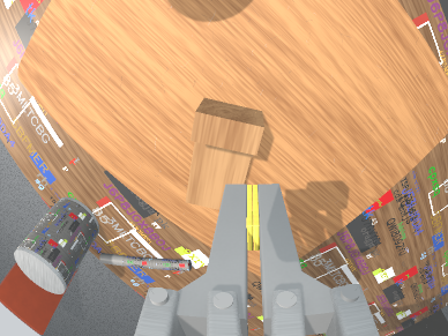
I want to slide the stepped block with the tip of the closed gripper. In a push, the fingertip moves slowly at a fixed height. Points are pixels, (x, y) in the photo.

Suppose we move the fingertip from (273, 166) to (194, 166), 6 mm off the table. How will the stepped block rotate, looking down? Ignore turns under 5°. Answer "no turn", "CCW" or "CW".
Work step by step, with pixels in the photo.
In the photo, it goes mostly left.
The center of mass is at (223, 147).
The push's line passes below the center of mass.
Pushing left, below the center of mass, turns it clockwise.
Answer: CW
